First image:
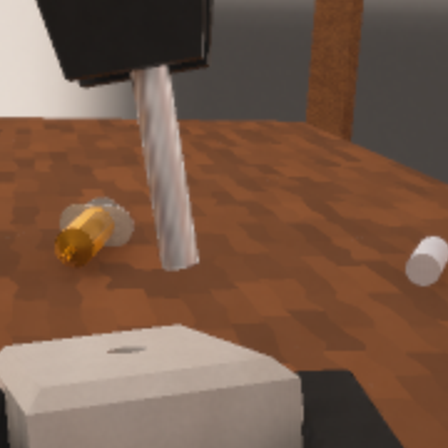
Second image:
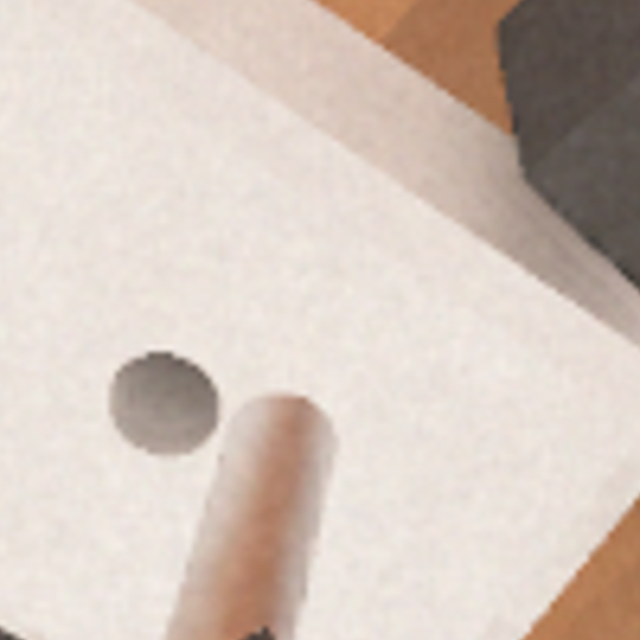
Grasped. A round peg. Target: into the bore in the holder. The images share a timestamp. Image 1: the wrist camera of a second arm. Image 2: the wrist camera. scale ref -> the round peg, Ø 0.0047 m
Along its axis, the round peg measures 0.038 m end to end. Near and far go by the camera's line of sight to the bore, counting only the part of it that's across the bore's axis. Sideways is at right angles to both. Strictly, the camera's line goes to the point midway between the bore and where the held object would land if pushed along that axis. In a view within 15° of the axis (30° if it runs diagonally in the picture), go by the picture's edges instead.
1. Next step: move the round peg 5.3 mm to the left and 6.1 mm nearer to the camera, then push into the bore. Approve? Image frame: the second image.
Not yet. That move goes the wrong way. Swing the round peg's back end 3.7° to the left and 5.7° nearer to the camera, pivoting on its leading end. Move the round peg 5.3 mm to the left and 6.1 mm further from the camera. Then slide it straight in.
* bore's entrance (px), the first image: (126, 350)
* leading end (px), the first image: (180, 266)
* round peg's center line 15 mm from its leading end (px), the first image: (161, 146)
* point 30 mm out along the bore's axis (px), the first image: (103, 115)
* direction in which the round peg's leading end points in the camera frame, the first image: [0.17, 0.98, 0.13]
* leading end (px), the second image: (283, 437)
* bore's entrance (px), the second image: (164, 405)
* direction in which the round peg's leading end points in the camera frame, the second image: [0.06, -0.43, 0.90]
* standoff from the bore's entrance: 10.2 mm
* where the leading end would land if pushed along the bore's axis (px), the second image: (320, 340)
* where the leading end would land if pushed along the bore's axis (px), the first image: (188, 347)
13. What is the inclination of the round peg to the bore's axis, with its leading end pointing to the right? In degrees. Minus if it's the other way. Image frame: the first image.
3.6
